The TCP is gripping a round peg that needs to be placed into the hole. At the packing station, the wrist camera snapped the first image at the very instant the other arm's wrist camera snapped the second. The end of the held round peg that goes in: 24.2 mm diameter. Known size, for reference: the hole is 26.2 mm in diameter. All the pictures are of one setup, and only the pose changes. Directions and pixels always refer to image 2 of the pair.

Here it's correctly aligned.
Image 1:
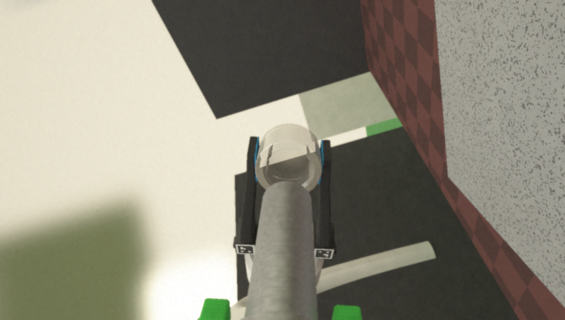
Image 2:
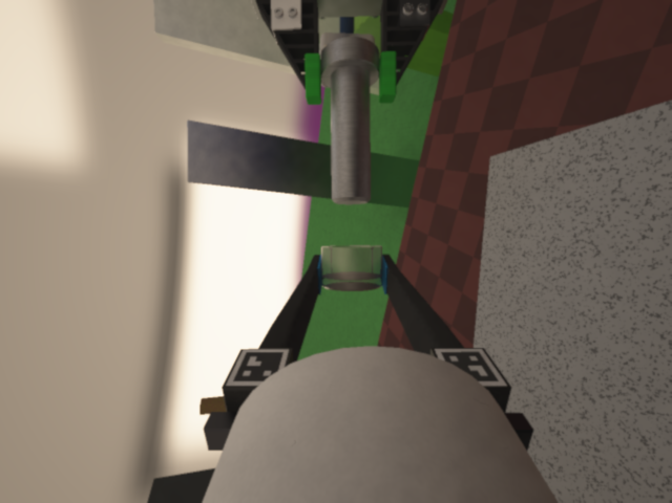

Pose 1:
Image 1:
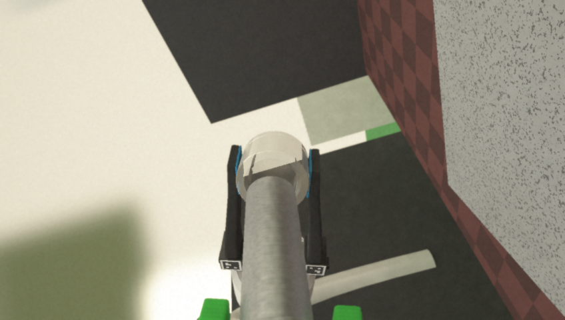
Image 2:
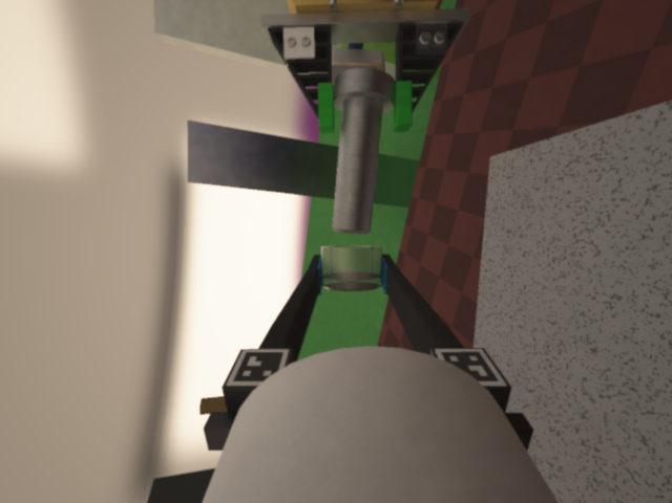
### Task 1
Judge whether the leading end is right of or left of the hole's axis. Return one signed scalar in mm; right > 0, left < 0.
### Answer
-0.2

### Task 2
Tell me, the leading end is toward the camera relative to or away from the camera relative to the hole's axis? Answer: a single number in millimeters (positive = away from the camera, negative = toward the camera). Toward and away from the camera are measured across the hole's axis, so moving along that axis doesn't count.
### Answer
-0.4

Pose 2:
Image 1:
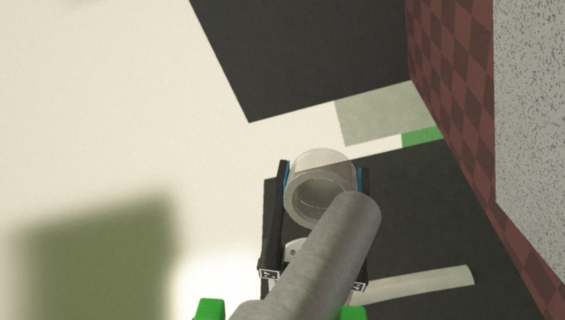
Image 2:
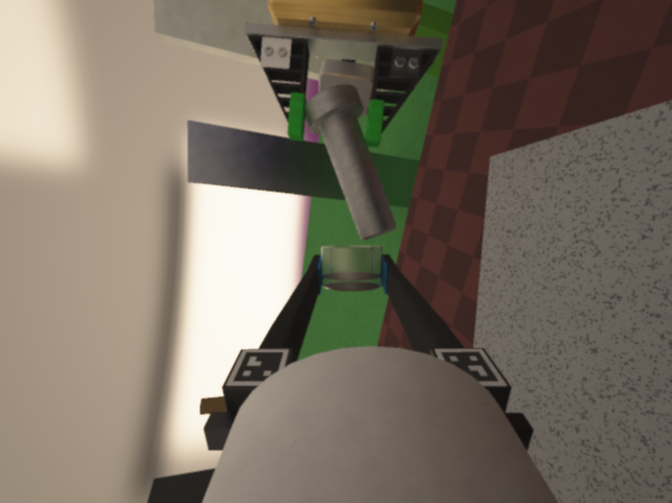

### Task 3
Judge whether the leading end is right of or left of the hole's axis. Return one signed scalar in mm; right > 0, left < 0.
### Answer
17.5

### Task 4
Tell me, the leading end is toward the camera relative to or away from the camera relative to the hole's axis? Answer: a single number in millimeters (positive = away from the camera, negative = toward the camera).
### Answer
4.2

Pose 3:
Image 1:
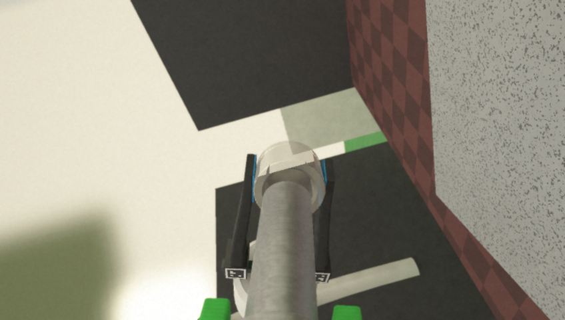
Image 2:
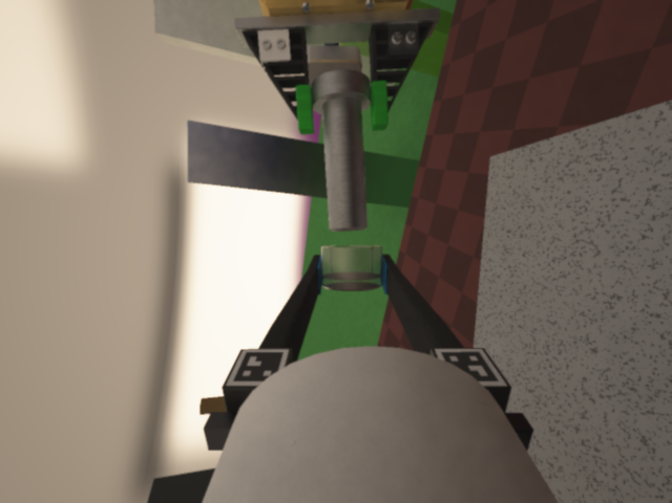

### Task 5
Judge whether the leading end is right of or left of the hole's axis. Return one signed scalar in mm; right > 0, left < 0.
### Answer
-1.8

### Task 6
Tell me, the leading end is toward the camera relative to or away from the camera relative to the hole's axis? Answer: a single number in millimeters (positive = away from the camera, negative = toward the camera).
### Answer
2.0

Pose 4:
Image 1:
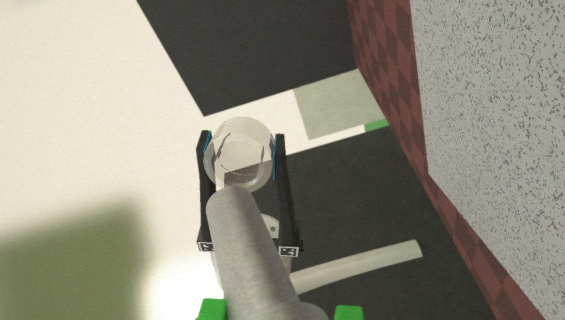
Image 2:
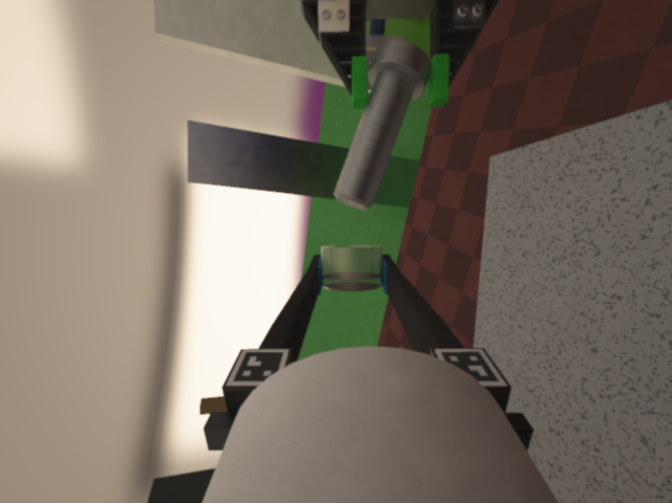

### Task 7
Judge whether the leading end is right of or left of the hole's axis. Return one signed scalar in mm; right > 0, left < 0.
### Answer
0.1

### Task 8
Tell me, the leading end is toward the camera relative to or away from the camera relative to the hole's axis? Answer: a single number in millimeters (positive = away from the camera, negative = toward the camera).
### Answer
-7.7

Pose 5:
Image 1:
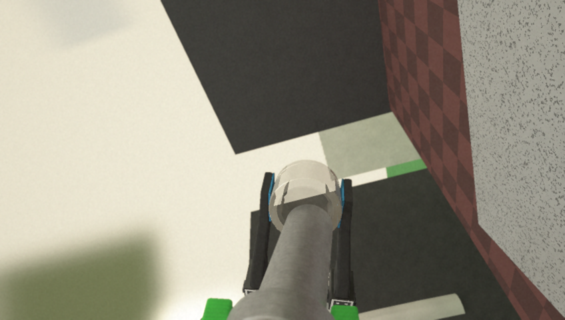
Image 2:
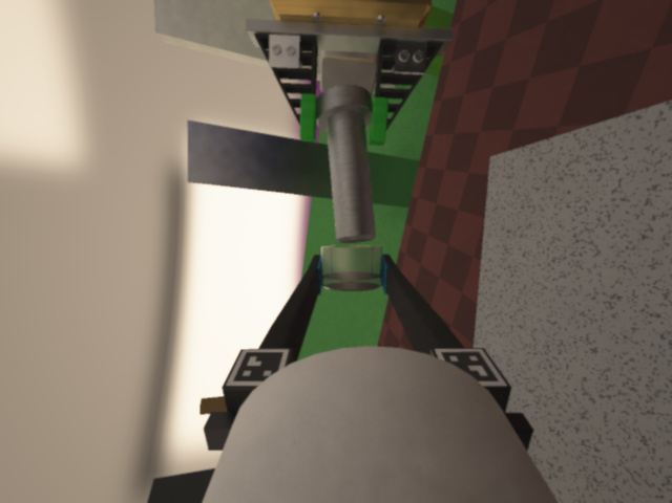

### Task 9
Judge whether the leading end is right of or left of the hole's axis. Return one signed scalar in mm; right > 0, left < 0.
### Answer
3.0

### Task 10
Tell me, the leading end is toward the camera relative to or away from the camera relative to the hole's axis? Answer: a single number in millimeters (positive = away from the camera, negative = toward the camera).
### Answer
-5.4
